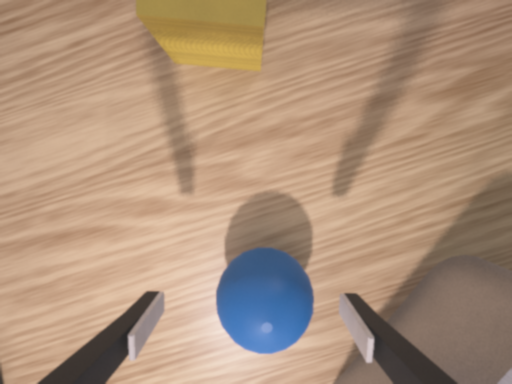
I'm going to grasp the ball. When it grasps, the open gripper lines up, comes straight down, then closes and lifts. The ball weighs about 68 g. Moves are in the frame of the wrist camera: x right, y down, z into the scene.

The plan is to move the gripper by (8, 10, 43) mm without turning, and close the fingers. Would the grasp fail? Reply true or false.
false
